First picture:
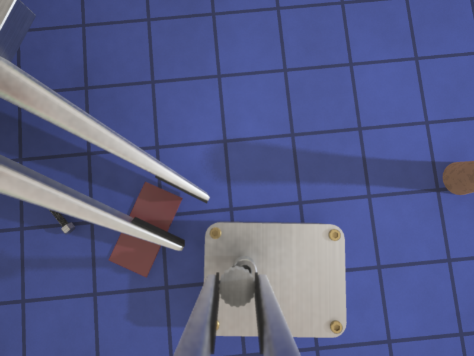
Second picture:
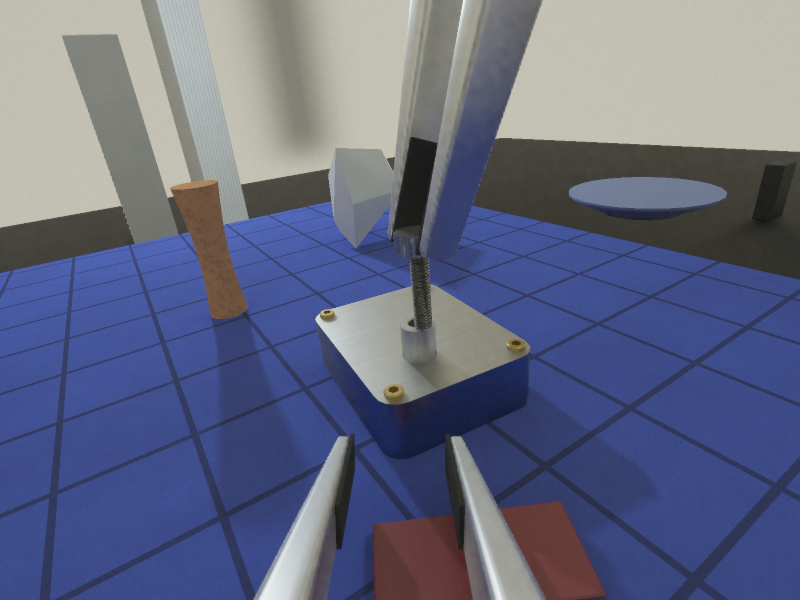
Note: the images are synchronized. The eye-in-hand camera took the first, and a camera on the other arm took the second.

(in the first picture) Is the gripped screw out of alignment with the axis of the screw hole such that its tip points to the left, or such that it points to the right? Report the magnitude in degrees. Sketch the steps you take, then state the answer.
Tip at (235, 271)
30 mm back along its center line: (237, 286)
If it were straight, that would be at (235, 285)
The difference has a component of 1.6 px to the right
At about 2.58 px/mm, that's 1.6 / 2.58 = 0.6 mm
Its rear end leans asin(0.6 / 30) = 1° that way, so its tip points to the left
Final answer: 1° left
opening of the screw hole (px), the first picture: (244, 271)
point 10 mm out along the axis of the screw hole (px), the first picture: (245, 275)
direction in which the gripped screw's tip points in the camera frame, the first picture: [-0.02, 0.09, 1.00]
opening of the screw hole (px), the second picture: (417, 322)
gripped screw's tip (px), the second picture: (423, 326)
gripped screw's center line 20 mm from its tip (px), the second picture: (419, 268)
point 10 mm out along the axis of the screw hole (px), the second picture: (415, 294)
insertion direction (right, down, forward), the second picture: [0.09, 0.90, 0.43]
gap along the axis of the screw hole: 0.2 mm
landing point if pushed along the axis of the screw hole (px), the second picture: (423, 327)
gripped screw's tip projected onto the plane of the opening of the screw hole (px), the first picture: (235, 271)
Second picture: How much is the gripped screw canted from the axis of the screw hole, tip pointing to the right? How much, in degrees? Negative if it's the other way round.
0
